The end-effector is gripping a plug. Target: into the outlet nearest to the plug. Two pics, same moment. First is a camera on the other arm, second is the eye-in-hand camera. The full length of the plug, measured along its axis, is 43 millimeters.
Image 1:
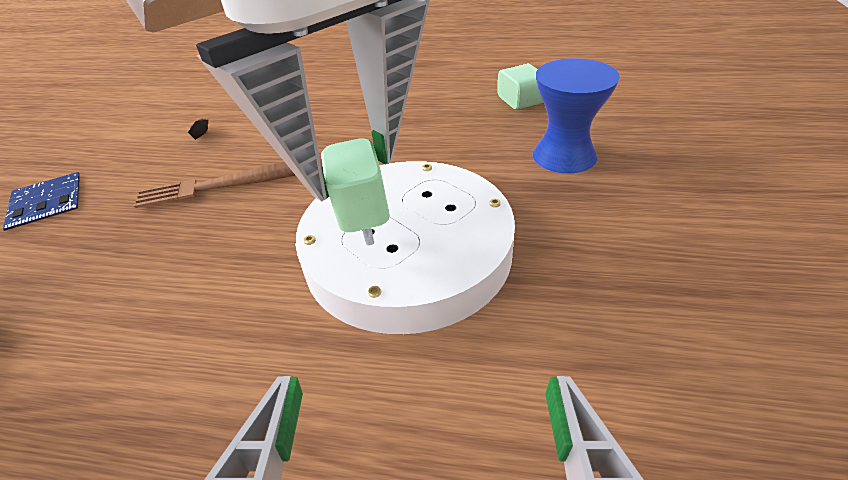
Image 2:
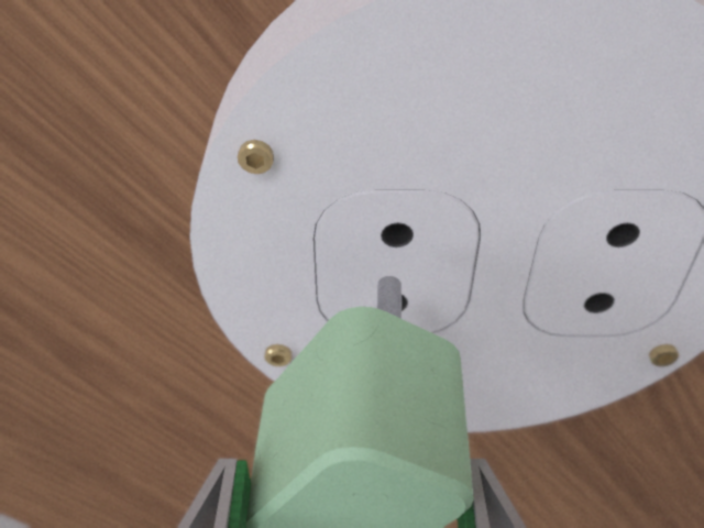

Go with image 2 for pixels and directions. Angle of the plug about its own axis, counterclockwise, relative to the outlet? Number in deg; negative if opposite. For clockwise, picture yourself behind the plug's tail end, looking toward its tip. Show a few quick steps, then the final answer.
Across its tip, its midline runs from (352, 307) to (371, 316)
Matched to the outlet, that would run from (351, 311) to (373, 312)
So it's rolled about 31° clockwise
Answer: -31

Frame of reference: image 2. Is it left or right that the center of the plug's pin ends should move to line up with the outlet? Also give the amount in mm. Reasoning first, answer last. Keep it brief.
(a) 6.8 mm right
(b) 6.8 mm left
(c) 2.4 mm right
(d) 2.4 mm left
Tip at (362, 312), outlet at (395, 270)
Gap along the axis ≈ 11.4 mm
Pushed straight in, it lands at (361, 271)
Its miss has a component of 33.5 px left
Scale that way ≈ 4.9 px/mm
Offset = 33.5 / 4.9 = 6.8 mm
Answer: a

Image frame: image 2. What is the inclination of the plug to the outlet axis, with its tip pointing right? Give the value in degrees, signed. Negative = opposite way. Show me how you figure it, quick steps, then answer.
Tip at (362, 312)
30 mm back along its center line: (355, 448)
If it were straight, that would be at (364, 448)
The difference has a component of 8.6 px left
At about 6.24 px/mm, that's 8.6 / 6.24 = 1.4 mm
Its tail end leans asin(1.4 / 30) = 3° that way, so its tip points right
Answer: 3

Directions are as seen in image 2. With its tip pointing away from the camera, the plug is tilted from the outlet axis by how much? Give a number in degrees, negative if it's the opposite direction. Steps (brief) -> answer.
If it were straight, the plug would be seen about 47° from end-on
It's seen about 47° from end-on
Its tail end leans 47 - 47 = 0°
Answer: 0

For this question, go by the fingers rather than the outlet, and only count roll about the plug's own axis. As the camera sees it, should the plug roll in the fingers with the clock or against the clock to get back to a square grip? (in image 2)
against the clock

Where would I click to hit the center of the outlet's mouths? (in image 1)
(380, 240)

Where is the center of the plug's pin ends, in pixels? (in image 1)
(367, 230)

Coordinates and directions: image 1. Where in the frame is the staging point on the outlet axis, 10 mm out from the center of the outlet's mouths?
(377, 225)

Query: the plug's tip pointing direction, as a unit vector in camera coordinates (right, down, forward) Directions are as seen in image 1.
[0.10, 0.71, 0.70]

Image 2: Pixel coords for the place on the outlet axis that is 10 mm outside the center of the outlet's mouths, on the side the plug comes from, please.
(397, 306)

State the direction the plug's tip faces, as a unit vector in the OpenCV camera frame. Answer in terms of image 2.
[0.05, -0.67, 0.74]

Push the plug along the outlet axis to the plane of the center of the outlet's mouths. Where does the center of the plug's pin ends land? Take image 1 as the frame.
(370, 247)
